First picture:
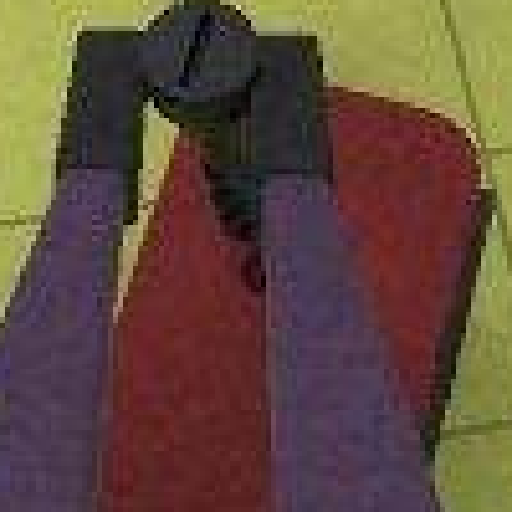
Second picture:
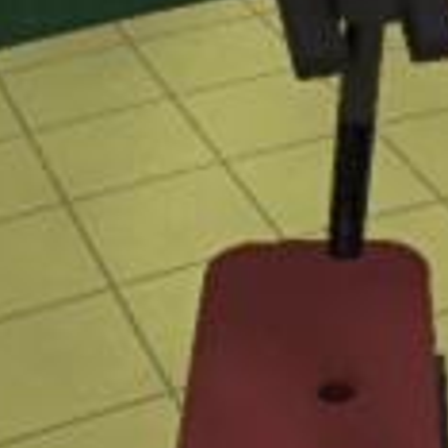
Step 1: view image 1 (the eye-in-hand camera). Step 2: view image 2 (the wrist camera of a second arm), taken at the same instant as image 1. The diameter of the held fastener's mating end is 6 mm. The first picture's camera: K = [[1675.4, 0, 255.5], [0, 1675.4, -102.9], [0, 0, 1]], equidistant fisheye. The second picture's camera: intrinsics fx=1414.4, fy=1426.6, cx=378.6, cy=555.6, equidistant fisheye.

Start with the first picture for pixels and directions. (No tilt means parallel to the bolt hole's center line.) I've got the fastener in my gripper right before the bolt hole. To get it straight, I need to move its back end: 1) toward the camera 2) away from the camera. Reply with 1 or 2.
2
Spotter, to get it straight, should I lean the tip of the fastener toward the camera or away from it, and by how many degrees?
Toward the camera, 3°
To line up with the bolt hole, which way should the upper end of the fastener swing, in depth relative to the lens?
Away from the lens
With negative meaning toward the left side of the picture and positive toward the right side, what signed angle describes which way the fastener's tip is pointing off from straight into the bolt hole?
+6°
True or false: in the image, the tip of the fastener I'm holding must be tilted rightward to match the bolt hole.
False
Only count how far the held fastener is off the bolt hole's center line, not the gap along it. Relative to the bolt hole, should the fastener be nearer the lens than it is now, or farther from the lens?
Farther
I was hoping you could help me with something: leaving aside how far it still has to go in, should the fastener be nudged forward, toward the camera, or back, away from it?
back
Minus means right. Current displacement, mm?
3 mm
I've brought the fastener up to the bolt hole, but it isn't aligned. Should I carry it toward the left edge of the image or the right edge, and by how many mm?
The right edge, 3 mm
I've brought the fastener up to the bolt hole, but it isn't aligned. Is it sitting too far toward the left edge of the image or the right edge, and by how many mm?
The left edge, 3 mm
